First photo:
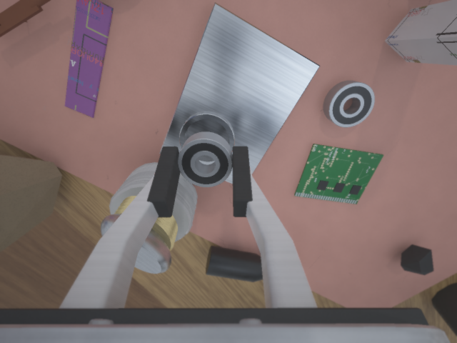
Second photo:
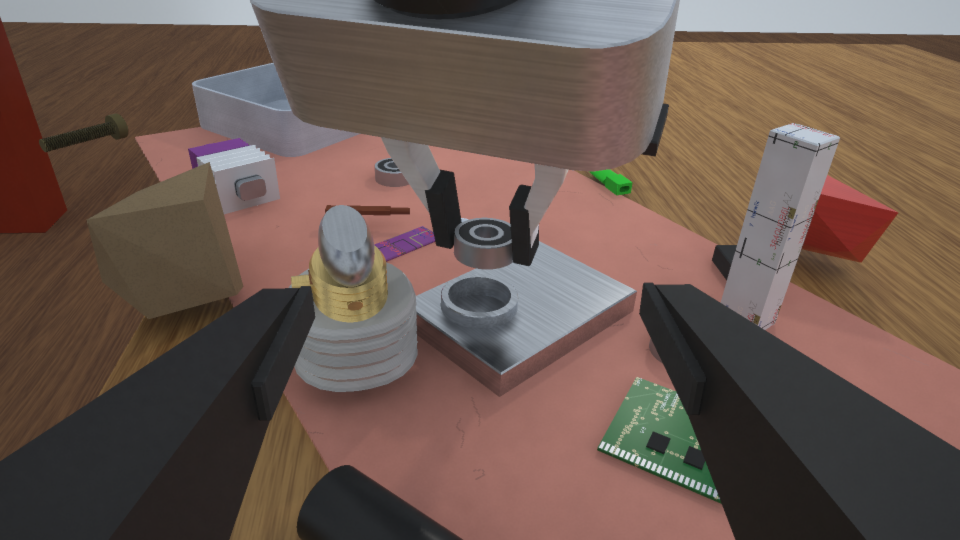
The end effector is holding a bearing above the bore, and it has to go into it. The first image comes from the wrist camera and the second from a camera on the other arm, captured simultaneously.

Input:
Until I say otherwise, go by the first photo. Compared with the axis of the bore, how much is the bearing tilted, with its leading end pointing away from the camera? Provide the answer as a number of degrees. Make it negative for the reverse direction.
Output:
0
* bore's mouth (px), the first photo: (207,141)
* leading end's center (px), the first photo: (206,156)
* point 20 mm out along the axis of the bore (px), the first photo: (203,154)
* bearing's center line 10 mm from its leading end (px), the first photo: (205,164)
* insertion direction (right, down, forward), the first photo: [0.00, -0.49, 0.87]
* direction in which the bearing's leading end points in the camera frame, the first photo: [0.00, -0.49, 0.87]
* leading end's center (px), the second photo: (485,252)
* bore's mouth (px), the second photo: (479,294)
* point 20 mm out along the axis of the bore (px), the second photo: (481,256)
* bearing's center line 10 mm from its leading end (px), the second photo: (486,232)
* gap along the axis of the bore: 22.5 mm
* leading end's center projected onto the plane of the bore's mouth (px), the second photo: (483,294)
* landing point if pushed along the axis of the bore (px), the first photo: (209,141)
